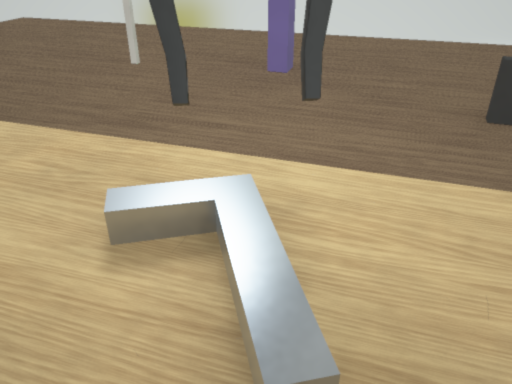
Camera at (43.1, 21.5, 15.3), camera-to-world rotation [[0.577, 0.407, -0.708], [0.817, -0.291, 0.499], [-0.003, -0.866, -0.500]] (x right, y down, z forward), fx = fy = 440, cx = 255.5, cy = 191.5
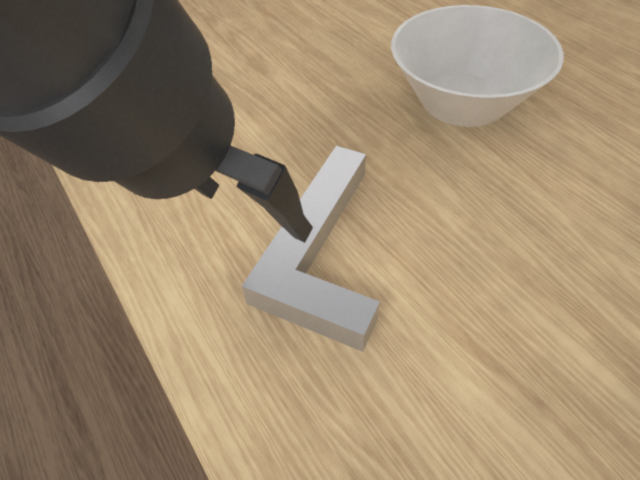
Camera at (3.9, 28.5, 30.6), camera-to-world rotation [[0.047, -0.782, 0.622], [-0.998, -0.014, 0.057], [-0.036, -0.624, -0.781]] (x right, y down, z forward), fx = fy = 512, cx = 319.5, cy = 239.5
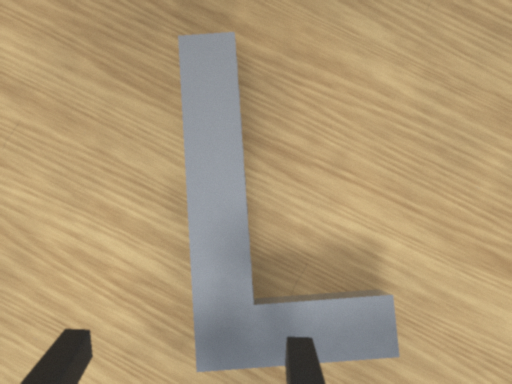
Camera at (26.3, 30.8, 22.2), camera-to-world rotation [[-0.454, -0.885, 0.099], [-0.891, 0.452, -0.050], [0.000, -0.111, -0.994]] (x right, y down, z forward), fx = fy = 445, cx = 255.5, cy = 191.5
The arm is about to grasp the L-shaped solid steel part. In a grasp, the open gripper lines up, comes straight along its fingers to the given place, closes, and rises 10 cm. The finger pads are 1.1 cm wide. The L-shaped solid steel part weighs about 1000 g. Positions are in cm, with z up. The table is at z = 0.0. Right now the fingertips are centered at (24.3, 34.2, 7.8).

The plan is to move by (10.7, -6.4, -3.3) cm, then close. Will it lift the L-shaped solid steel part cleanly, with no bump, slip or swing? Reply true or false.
false
